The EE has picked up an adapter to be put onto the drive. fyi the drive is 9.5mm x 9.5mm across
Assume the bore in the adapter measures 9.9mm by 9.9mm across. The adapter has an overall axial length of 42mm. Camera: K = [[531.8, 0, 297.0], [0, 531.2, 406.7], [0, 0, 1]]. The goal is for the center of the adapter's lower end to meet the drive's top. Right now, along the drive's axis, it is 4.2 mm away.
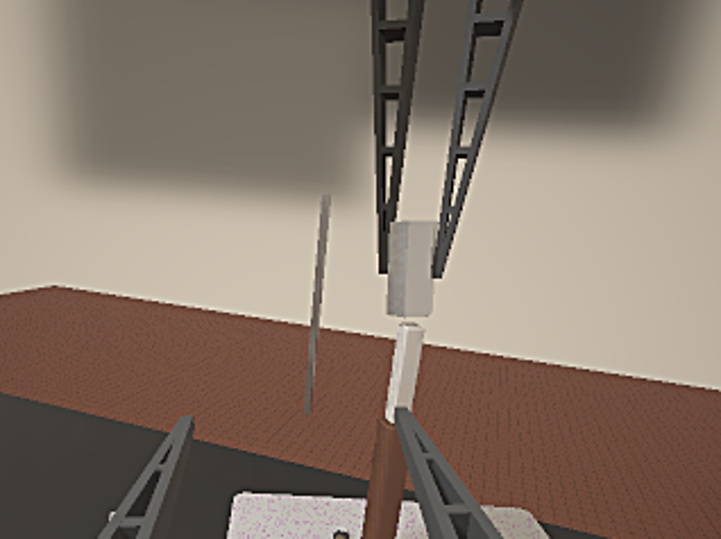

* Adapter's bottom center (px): (409, 314)
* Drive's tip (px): (411, 324)
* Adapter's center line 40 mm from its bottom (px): (414, 225)
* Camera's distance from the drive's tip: 25.9 cm
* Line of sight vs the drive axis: 78°
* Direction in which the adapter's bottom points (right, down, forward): [0.01, 0.95, 0.31]
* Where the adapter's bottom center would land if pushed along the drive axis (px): (408, 323)
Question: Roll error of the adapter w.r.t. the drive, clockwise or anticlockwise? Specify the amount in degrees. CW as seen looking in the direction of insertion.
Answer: Clockwise, 10°
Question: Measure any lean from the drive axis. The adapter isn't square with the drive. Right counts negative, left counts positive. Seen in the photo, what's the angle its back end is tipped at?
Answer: 6°
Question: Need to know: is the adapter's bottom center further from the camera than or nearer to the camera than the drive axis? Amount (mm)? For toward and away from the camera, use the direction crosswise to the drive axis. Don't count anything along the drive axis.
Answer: Can't tell exactly from this view: probably between 7.0 mm nearer and 14.0 mm further. I'd look again from closer, or from another side.
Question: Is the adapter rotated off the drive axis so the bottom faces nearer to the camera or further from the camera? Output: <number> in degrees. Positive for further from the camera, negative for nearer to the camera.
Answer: -2
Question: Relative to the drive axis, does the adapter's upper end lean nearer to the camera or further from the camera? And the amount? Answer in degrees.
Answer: Further, 2°
